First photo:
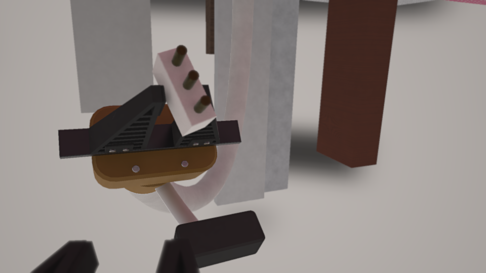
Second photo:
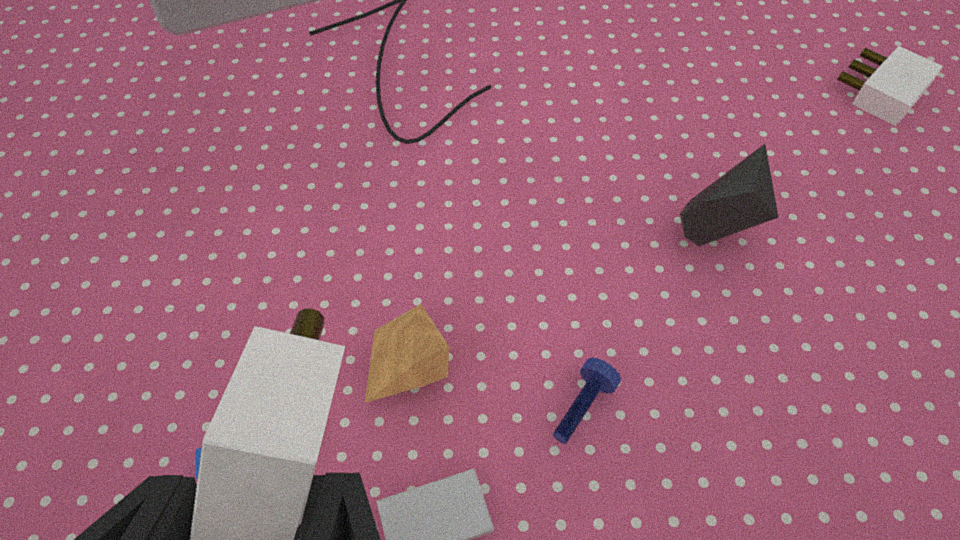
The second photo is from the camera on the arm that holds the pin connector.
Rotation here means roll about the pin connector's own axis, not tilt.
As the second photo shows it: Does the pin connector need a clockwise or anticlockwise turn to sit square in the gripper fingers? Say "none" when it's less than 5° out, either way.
Anticlockwise
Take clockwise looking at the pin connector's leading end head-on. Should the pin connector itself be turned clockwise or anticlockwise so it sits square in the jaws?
Clockwise
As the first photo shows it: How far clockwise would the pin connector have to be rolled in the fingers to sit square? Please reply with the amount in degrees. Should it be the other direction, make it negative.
18
